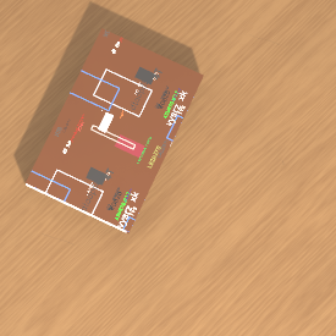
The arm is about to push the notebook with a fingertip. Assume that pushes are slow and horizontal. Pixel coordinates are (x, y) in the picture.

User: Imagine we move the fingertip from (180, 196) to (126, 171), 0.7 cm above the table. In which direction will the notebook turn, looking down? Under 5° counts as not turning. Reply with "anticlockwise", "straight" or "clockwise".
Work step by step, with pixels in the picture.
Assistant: In the picture, it goes mostly left.
The center of mass is at (115, 130).
The push's line passes below the center of mass.
Pushing left, below the center of mass, turns it clockwise.
Answer: clockwise
